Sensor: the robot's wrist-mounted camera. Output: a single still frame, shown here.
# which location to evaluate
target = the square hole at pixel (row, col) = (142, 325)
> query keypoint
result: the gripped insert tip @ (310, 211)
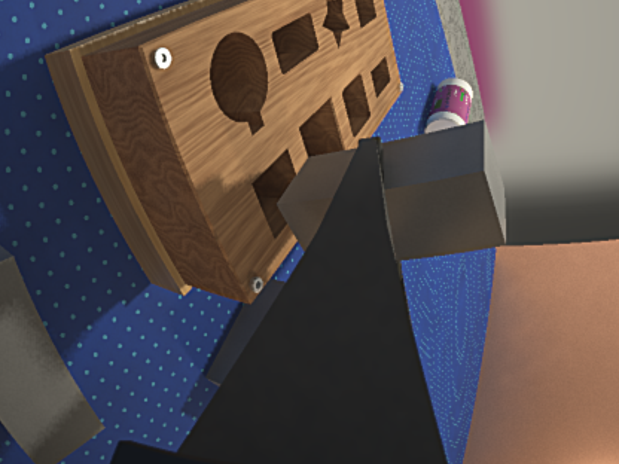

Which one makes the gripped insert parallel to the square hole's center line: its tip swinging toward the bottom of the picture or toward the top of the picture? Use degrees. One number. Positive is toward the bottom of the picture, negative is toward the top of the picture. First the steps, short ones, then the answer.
Tip at (310, 211)
50 mm back along its center line: (443, 191)
If it were straight, that would be at (445, 217)
The difference has a component of 26.3 px toward the top of the picture
At about 3.04 px/mm, that's 26.3 / 3.04 = 8.7 mm
Its back end leans asin(8.7 / 50) = 10° that way, so its tip points toward the bottom of the picture
Answer: -10
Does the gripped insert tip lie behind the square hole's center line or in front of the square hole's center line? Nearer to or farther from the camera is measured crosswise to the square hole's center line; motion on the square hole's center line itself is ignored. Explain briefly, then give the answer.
Tip at (310, 211), square hole at (325, 142)
Gap along the axis ≈ 12.8 mm
Pushed straight in, it lands at (281, 208)
Its miss has a component of 41.5 px toward the viewer
Scale that way ≈ 1.29 px/mm
Offset = 41.5 / 1.29 = 32.2 mm
Answer: in front
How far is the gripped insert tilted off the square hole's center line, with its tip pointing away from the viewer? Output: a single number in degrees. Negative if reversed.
0
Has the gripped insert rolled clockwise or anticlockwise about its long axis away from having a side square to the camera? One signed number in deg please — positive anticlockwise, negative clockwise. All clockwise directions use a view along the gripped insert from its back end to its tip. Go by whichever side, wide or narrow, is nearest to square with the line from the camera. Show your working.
Across its tip, its midline runs from (293, 179) to (326, 240)
Square to the camera, that would run from (305, 171) to (315, 250)
So it's rolled about 36° anticlockwise
Answer: 36
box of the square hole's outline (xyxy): [299, 97, 346, 189]
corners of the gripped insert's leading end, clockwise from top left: (308, 157), (337, 216), (313, 267), (276, 204)
